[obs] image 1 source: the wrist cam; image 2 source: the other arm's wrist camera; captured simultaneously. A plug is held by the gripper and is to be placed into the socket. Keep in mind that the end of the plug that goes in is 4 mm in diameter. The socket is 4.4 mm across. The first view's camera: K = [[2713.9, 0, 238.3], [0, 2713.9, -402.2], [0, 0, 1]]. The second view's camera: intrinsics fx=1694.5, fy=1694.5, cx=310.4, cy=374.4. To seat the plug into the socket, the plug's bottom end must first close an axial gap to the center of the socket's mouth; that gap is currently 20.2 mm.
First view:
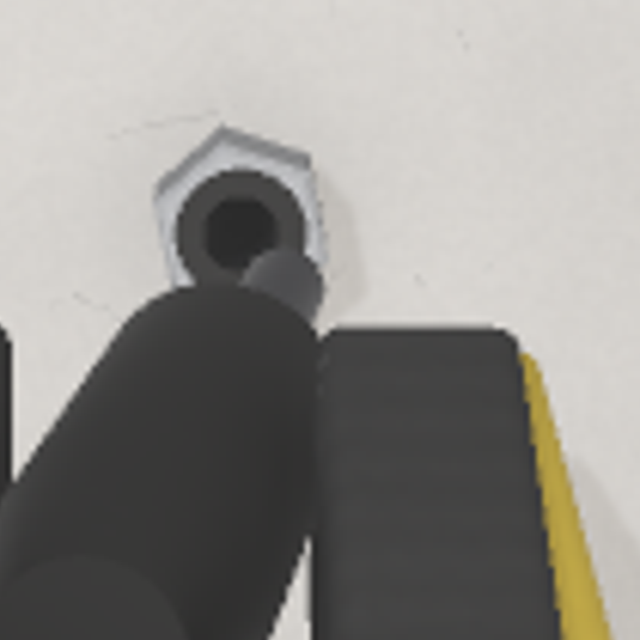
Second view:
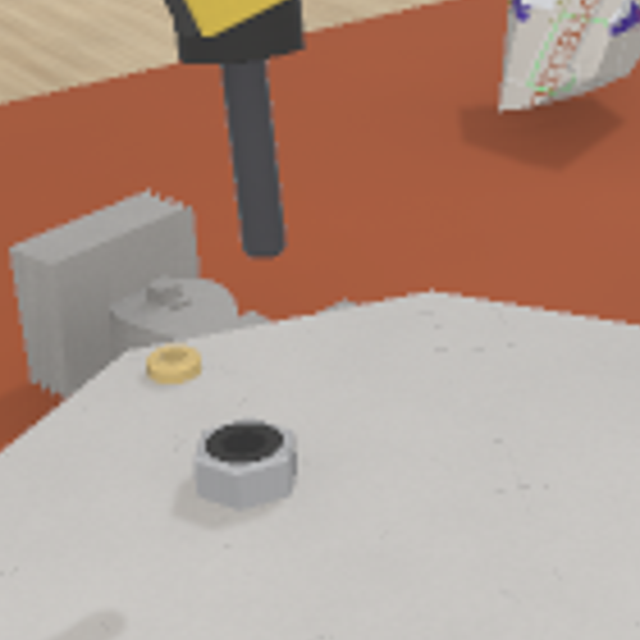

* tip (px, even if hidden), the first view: (286, 284)
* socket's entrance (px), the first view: (241, 234)
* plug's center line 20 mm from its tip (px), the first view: (212, 424)
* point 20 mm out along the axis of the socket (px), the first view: (244, 348)
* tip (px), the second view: (265, 255)
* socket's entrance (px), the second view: (244, 442)
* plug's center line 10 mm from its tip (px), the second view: (252, 144)
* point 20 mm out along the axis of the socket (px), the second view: (225, 252)
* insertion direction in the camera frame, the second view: [0.06, 0.88, 0.48]
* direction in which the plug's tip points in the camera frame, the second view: [0.10, 0.94, 0.32]
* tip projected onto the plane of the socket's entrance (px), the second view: (281, 447)
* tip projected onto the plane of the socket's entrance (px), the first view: (278, 177)

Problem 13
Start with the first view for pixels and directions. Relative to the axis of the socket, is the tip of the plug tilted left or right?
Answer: right

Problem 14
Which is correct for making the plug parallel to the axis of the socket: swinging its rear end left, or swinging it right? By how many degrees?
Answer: right, 10°

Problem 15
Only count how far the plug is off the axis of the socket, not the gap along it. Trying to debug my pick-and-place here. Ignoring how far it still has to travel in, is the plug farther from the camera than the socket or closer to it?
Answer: Closer

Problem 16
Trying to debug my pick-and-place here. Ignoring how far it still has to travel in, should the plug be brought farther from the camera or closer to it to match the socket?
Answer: Farther

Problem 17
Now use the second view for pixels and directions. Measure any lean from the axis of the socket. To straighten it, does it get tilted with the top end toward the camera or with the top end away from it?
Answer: Top toward

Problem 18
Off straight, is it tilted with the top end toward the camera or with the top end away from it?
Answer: Top away

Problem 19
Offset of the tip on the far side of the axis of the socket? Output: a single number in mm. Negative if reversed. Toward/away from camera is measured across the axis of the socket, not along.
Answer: -2

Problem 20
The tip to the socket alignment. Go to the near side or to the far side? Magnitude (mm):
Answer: far side, 2 mm
